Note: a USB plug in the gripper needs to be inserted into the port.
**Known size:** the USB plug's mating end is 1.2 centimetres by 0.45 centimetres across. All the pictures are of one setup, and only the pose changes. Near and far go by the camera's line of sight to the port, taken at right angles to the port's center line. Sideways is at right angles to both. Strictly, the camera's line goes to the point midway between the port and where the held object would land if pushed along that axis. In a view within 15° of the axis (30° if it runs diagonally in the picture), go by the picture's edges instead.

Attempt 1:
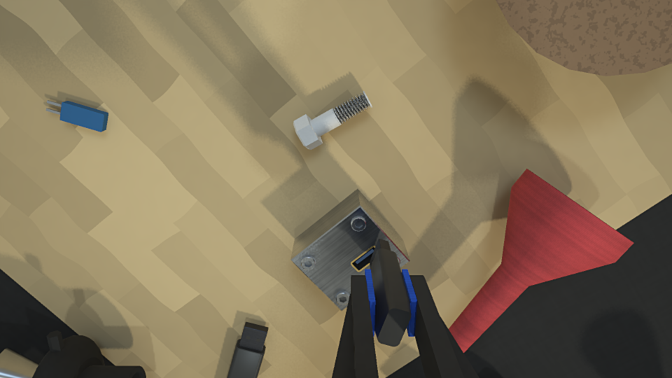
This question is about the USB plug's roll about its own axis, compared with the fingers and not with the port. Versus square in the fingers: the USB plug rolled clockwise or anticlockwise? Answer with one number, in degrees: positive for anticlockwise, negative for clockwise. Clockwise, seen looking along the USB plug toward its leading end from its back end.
-17.7
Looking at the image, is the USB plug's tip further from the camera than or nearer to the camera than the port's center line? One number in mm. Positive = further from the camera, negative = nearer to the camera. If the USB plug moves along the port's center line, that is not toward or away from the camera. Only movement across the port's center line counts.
-4
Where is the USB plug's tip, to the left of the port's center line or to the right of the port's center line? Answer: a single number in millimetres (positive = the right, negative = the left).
6
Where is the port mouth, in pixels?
(366, 258)
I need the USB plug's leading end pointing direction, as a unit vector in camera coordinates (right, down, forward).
[0.00, -0.33, 0.94]

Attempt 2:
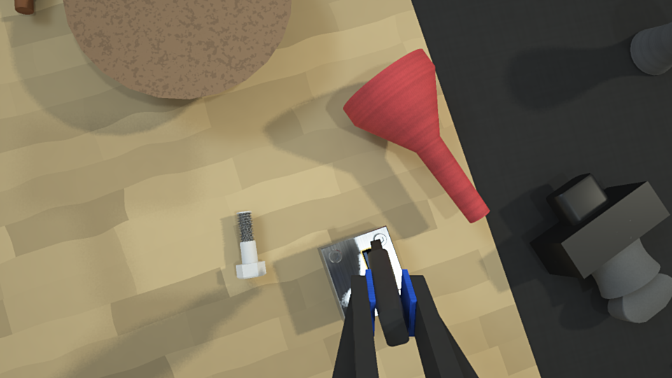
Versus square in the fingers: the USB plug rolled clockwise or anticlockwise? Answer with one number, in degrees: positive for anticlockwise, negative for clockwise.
16.9
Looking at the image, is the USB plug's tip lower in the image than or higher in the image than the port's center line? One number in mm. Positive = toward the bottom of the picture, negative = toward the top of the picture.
-5
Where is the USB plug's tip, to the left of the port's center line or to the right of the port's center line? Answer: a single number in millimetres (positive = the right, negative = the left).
-2
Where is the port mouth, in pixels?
(370, 261)
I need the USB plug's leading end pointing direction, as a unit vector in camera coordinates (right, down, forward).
[0.00, -0.33, 0.94]

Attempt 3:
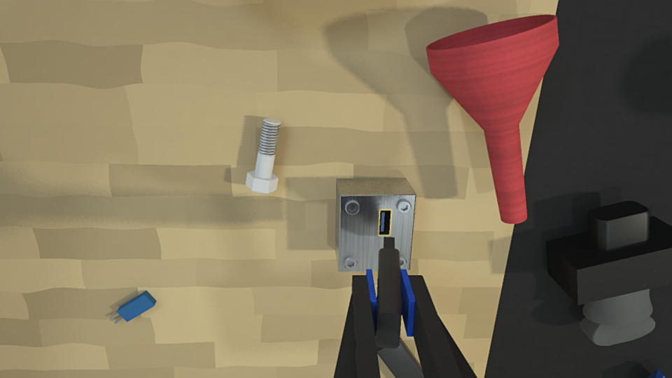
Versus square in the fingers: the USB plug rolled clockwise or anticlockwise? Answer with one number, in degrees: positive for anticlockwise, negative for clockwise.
-0.1
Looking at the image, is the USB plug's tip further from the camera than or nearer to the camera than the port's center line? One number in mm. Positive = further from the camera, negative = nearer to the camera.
3
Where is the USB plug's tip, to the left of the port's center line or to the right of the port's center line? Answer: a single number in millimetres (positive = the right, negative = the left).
-3
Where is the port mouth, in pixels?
(384, 222)
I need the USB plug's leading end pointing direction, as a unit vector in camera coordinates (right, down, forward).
[0.11, -0.37, 0.92]

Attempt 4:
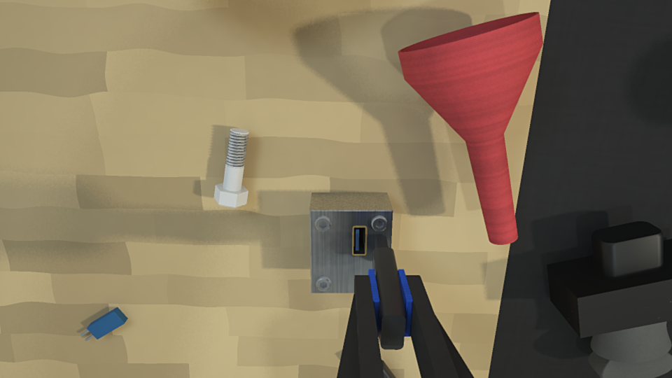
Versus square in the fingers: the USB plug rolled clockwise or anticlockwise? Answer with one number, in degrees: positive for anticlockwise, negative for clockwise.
0.0
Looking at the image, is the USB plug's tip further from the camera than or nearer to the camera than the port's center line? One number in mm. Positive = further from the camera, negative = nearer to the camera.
4
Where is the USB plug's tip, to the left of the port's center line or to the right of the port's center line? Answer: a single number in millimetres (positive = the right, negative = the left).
8
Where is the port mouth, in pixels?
(359, 240)
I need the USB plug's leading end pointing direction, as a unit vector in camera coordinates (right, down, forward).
[0.02, -0.40, 0.92]

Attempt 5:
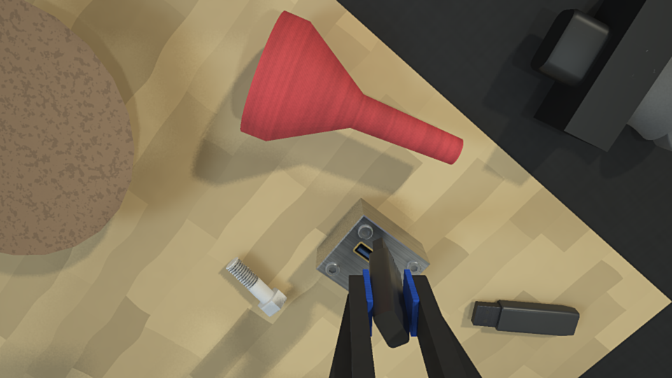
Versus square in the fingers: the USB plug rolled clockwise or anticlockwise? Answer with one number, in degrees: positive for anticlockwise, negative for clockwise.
27.9
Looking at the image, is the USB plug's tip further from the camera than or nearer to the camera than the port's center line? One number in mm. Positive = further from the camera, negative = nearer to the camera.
-6
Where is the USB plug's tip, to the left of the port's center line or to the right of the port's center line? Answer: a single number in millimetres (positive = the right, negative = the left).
7
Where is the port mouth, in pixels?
(368, 254)
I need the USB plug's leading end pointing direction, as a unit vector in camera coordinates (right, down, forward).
[0.05, -0.35, 0.93]
